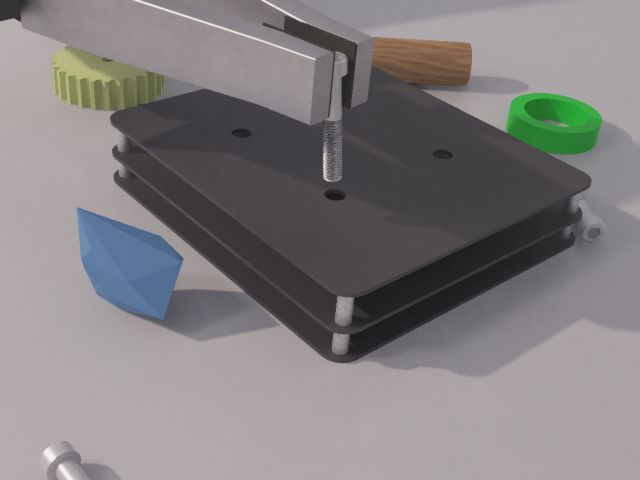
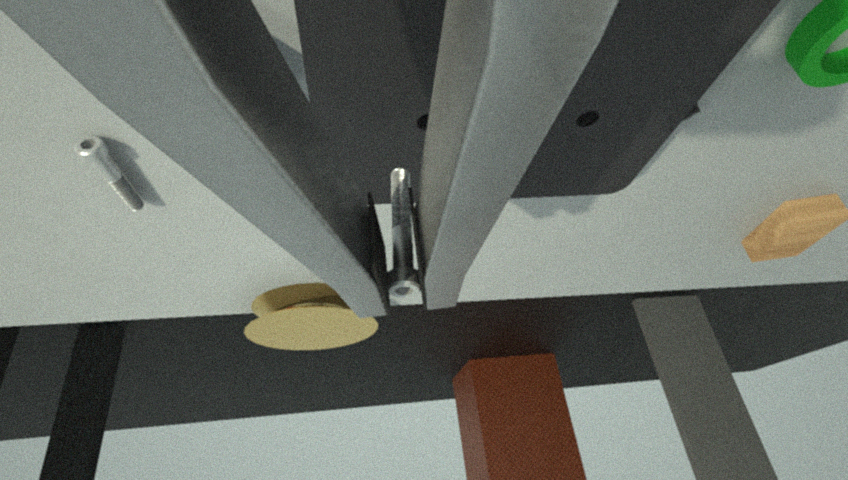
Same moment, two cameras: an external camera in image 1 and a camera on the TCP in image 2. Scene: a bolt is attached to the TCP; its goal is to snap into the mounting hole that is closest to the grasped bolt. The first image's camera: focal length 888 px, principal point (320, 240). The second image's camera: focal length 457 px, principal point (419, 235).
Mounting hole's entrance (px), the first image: (335, 194)
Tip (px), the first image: (332, 177)
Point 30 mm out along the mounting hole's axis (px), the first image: (343, 114)
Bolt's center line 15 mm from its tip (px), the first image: (332, 135)
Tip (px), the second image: (400, 173)
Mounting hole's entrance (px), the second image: (428, 122)
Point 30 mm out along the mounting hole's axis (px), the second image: (441, 200)
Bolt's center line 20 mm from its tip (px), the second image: (401, 226)
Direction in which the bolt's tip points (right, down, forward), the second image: [-0.05, -0.84, 0.54]
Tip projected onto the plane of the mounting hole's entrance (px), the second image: (396, 140)
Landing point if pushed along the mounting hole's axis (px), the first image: (329, 214)

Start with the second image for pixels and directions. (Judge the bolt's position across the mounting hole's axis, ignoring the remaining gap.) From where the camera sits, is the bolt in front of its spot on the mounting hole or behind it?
behind

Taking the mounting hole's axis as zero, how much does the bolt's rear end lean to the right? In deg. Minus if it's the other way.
-3

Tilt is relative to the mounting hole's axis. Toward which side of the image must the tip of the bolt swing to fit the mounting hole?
Left

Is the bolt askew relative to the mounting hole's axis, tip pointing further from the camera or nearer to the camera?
Further

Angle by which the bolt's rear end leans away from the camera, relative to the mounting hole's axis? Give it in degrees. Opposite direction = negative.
-4

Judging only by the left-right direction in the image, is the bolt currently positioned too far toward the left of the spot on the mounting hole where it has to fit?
Yes

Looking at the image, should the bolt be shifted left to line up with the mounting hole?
No

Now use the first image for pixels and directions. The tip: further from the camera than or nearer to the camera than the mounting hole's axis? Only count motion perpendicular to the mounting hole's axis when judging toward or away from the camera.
Nearer

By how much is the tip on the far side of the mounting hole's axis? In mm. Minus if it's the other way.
-13
